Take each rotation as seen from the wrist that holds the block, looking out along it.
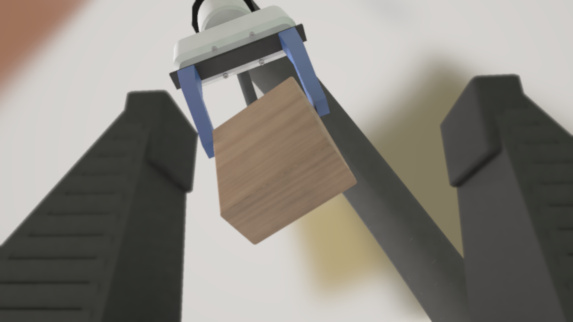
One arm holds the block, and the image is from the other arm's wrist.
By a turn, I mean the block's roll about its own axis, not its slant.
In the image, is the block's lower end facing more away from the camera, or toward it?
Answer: Toward
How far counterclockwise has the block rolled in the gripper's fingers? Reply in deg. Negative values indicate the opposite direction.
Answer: -16
